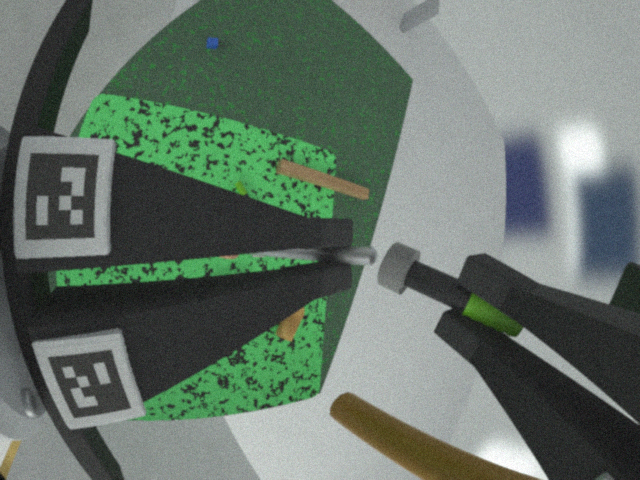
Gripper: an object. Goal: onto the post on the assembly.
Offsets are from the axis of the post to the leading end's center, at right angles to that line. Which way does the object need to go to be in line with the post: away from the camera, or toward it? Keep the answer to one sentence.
It needs to go toward the camera.

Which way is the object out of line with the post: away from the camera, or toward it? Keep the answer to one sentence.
It is out of line away from the camera.

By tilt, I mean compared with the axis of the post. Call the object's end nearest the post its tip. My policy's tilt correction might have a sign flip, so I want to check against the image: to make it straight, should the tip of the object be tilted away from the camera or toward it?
The tip should be tilted toward the camera.

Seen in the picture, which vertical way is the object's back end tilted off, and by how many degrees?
Down, 19°

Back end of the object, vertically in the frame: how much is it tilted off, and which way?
19°, down

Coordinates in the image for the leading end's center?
x=388, y=263

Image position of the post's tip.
x=376, y=256

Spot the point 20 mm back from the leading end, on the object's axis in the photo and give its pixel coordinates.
x=442, y=287

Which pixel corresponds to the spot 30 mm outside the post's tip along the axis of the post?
x=467, y=260

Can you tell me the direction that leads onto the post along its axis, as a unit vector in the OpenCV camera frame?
[-0.91, -0.03, 0.40]

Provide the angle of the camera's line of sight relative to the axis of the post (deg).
77

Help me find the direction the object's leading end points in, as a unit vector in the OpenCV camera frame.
[-0.77, -0.35, 0.53]

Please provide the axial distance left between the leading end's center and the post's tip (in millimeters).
4.0

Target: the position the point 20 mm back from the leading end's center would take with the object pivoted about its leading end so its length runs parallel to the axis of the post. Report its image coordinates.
x=448, y=266
